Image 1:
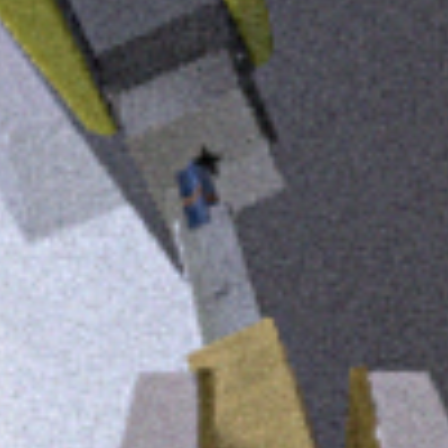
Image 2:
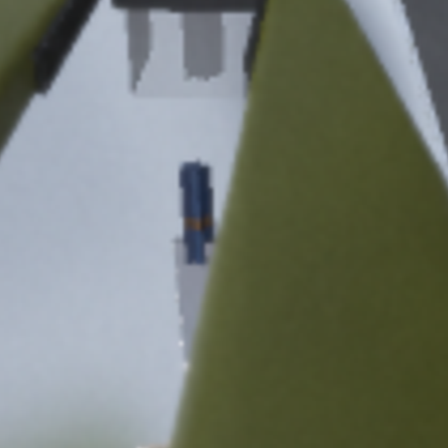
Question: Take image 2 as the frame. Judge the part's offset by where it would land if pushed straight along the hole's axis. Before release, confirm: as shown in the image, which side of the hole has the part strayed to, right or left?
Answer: Left
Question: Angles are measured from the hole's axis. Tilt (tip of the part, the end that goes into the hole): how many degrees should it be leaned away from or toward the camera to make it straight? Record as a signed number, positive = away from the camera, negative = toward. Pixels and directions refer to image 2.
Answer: -5°
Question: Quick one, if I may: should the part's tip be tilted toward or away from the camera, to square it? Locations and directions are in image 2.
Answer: Toward
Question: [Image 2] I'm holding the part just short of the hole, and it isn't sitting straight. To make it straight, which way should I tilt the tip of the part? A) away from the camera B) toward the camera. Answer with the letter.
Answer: B
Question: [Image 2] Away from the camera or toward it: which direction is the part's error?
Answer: Toward the camera.
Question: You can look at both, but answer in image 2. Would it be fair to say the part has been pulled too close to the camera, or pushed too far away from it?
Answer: pulled
